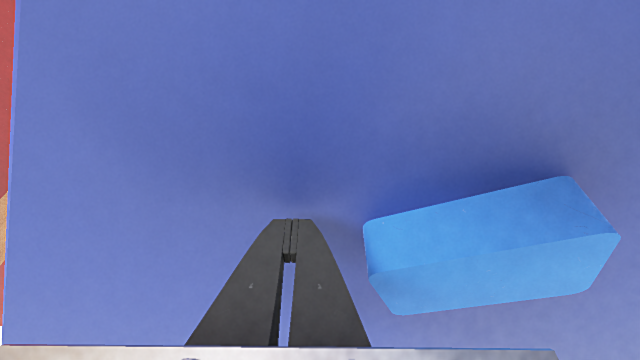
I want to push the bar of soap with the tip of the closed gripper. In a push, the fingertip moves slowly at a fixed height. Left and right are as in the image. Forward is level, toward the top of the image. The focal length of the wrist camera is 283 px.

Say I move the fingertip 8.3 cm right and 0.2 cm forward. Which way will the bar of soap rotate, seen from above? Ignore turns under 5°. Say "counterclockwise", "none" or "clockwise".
clockwise

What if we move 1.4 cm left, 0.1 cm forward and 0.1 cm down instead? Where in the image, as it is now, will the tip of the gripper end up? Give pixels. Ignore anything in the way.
(255, 221)

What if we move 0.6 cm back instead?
(294, 233)

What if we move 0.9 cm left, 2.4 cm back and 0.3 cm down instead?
(277, 249)

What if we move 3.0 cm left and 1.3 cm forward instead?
(204, 202)
